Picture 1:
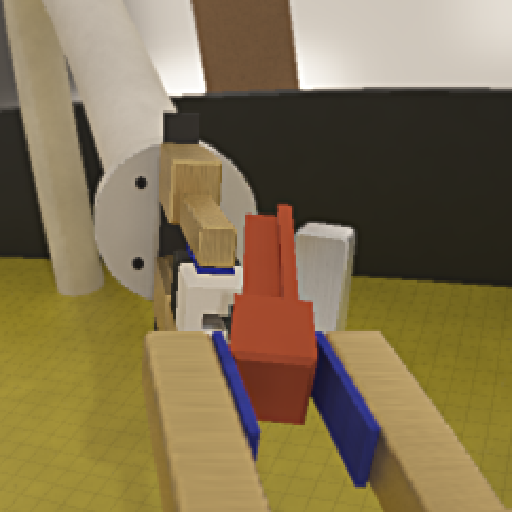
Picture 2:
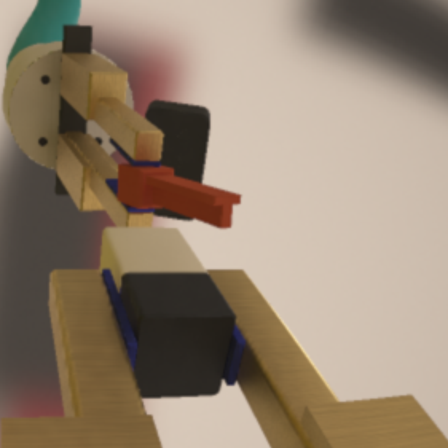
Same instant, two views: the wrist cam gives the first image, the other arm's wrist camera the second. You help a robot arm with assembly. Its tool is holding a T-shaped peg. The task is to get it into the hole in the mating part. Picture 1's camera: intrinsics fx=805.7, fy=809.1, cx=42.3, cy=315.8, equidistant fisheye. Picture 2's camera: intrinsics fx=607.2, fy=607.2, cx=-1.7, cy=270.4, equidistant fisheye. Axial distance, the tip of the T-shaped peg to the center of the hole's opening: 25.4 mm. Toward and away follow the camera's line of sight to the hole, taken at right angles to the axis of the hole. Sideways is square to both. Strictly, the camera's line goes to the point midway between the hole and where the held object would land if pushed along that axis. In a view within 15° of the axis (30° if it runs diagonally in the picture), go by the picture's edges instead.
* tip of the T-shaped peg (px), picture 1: [267, 223]
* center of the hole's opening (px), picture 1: [221, 323]
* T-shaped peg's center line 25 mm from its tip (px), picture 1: [268, 279]
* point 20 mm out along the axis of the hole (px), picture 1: [232, 350]
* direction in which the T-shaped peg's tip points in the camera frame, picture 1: [0.23, -0.54, 0.81]
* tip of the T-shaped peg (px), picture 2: [227, 212]
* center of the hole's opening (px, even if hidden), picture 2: [138, 263]
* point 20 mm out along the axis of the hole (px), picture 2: [123, 232]
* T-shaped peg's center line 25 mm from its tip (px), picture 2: [183, 197]
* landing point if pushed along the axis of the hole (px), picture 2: [260, 247]
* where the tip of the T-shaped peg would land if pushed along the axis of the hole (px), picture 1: [247, 202]
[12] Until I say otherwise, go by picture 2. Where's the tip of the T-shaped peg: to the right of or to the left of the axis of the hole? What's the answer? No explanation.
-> right
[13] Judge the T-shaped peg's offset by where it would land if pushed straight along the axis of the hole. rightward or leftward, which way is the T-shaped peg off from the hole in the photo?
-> rightward
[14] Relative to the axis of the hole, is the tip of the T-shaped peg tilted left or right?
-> right
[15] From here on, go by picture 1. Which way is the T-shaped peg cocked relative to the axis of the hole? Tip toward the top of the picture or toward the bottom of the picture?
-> up
